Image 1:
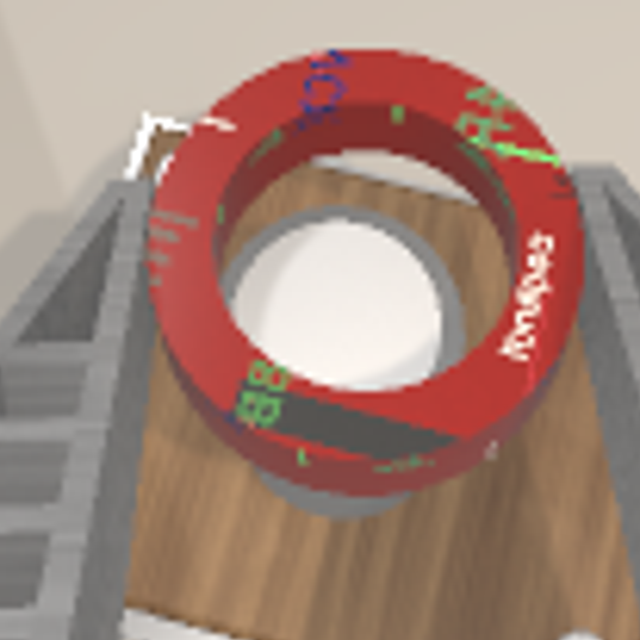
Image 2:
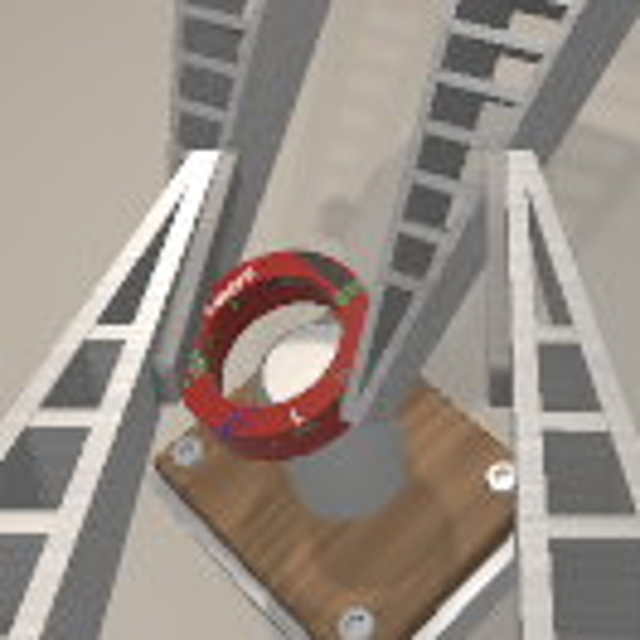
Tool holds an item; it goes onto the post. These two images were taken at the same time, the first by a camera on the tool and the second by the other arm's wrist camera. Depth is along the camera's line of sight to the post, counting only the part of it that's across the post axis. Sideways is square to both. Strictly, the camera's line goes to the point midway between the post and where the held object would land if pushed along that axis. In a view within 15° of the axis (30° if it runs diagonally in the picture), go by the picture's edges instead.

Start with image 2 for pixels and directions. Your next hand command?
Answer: Tilt the item's tail end 7° right and 3° away from the camera, pivoting on its leading end. Shift the item 3.7 mm right. Then push it straight on.
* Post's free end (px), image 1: (335, 324)
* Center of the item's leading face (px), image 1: (364, 283)
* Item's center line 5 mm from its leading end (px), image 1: (365, 258)
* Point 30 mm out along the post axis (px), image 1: (322, 210)
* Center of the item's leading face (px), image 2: (289, 365)
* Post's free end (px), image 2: (313, 366)
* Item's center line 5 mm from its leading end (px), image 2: (279, 350)
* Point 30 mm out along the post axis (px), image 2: (270, 251)
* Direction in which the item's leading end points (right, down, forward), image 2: [0.24, 0.69, 0.69]
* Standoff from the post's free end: 2.2 mm
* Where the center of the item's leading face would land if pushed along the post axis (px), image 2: (292, 373)
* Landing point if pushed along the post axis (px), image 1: (365, 290)
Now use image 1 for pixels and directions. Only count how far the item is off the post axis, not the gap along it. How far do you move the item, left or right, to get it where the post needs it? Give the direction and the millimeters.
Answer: 2.4 mm left
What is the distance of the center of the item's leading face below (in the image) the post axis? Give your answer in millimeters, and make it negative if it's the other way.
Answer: -2.7
